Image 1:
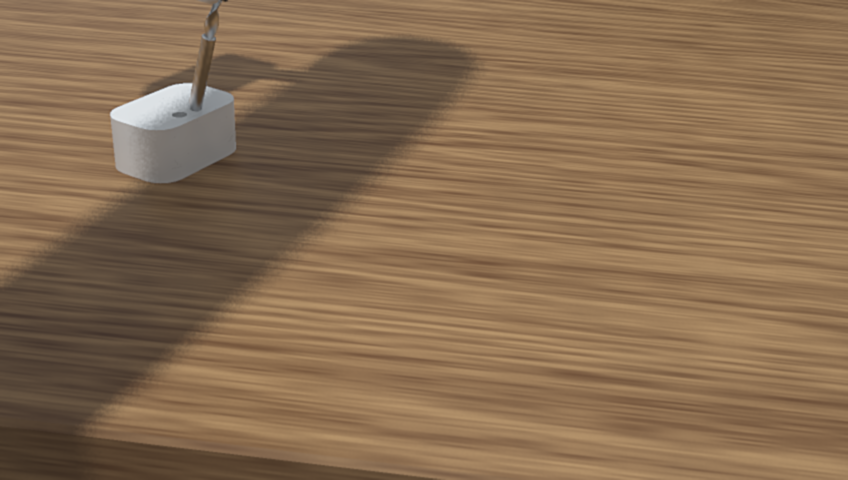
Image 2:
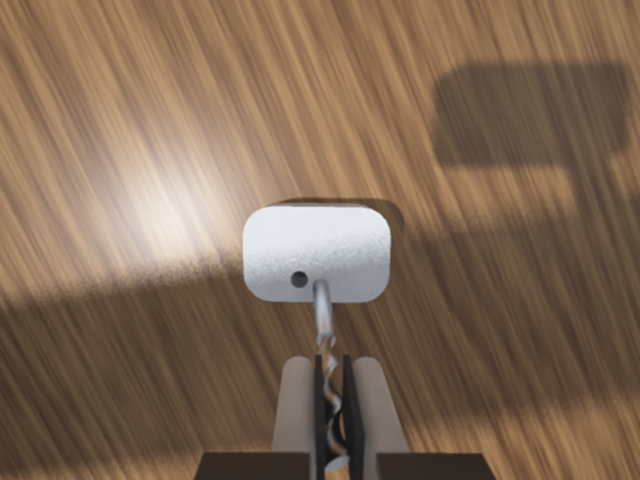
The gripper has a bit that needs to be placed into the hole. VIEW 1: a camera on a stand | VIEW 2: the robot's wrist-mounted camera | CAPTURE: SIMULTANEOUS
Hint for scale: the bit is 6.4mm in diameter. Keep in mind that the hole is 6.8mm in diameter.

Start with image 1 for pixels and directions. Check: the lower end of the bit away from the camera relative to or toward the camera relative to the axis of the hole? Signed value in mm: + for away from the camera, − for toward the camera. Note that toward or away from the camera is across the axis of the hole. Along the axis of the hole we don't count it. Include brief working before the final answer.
Image 1: leading end at [194, 108], hole at [179, 114]
Image 2: leading end at [320, 285], hole at [299, 279]
Let g be the gap along the axis, d the offset away from image 1's camera, and s the offset to the right in image 1
s ≈ 7.0 mm
In image 1 it looks 2.5 mm out along the axis: 0.93 g + 0.38 d = 2.5
In image 2 it looks 0.3 mm out along the axis: 0.22 g - 0.8 d + 0.56 s = 0.3
Solving: g = 0.8 mm, d = 4.7 mm
=> +4.7
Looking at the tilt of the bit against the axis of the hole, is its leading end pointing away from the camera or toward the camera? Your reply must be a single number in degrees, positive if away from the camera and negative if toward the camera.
+8
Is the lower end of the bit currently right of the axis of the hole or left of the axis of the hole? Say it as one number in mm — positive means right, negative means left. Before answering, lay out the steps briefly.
Leading end at [194, 108], hole at [179, 114]
Gap along the axis ≈ 0.8 mm
Pushed straight in, it lands at [194, 110]
Its miss has a component of 15.6 px right
Scale that way ≈ 2.23 px/mm
Offset = 15.6 / 2.23 = 7.0 mm
=> +7.0
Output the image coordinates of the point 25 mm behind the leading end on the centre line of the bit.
[204, 60]
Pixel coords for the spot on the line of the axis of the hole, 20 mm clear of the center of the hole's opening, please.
[176, 72]
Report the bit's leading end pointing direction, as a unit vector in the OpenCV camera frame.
[-0.29, 0.79, 0.54]
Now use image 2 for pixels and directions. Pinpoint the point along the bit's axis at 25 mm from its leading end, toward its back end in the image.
[323, 320]
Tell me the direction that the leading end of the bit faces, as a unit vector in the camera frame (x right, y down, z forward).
[-0.05, -0.38, 0.92]
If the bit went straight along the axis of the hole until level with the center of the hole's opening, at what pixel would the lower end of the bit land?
[320, 284]
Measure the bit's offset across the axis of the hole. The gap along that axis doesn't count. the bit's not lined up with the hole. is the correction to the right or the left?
to the left
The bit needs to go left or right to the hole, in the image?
Left
